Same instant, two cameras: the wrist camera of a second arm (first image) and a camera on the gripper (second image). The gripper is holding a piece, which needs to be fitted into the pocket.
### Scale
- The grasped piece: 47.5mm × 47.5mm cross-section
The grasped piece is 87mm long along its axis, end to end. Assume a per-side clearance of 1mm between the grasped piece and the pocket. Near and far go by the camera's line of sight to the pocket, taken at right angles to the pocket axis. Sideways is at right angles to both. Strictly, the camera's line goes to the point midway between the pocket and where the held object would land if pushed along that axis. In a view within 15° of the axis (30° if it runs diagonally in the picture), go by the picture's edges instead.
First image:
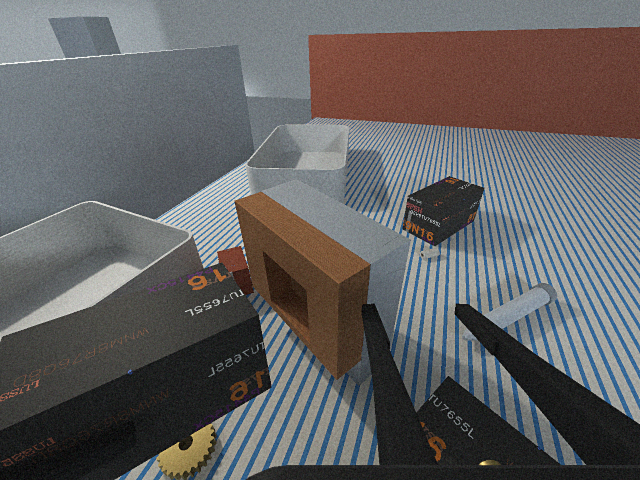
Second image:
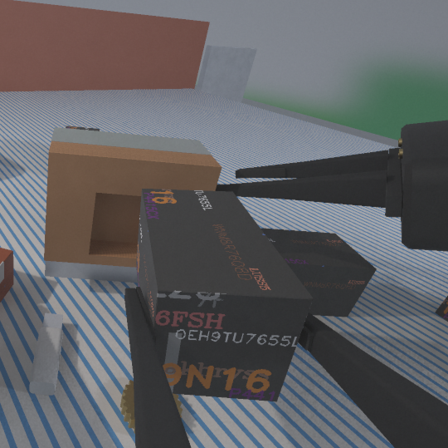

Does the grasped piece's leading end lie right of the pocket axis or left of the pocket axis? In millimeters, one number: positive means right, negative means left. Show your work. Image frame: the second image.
Tip at (181, 229), pocket at (128, 228)
Gap along the axis ≈ 36.5 mm
Pushed straight in, it lands at (168, 199)
Its miss has a component of 46.6 px right
Scale that way ≈ 1.52 px/mm
Offset = 46.6 / 1.52 = 30.7 mm
So: 30.7
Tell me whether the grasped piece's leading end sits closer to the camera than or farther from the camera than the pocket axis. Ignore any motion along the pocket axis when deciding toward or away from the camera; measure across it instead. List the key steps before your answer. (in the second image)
The second image: tip at (181, 229), pocket at (128, 228)
The first image: tip at (246, 322), pocket at (285, 296)
Let g be the gap along the axis, d the offset away from the second image's camera, and s the offset to the right in the second image
s ≈ 30.6 mm
In the second image it looks 6.2 mm out along the axis: 0.54 g + 0.84 d - 0.1 s = 6.2
In the first image it looks 23.5 mm out along the axis: 0.94 g + 0.14 d - 0.3 s = 23.5
Solving: g = 36.6 mm, d = -12.5 mm
So: closer
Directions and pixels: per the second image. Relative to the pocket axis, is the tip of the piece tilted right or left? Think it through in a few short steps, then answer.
Tip at (181, 229)
50 mm back along its center line: (199, 284)
If it were straight, that would be at (208, 289)
The difference has a component of 7.1 px left
At about 2.36 px/mm, that's 7.1 / 2.36 = 3.0 mm
Its tail end leans asin(3.0 / 50) = 3° that way, so its tip points right
So: right
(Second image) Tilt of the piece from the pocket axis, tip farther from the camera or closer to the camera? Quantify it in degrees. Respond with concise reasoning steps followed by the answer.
Tip at (181, 229)
50 mm back along its center line: (199, 284)
If it were straight, that would be at (208, 289)
The difference has a component of 7.3 px closer to the camera
At about 1.72 px/mm, that's 7.3 / 1.72 = 4.2 mm
Its tail end leans asin(4.2 / 50) = 5° that way, so its tip points farther from the camera
So: 5 degrees farther
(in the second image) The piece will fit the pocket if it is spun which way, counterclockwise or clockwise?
clockwise
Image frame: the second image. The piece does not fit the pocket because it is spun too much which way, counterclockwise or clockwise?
counterclockwise
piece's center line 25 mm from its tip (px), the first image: (195, 345)
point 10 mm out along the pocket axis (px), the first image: (273, 303)
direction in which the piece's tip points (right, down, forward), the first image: [0.83, -0.30, 0.47]
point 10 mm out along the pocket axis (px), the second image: (129, 236)
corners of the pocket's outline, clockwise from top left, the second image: (96, 192), (171, 198), (157, 260), (88, 254)
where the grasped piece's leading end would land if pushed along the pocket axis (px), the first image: (304, 288)
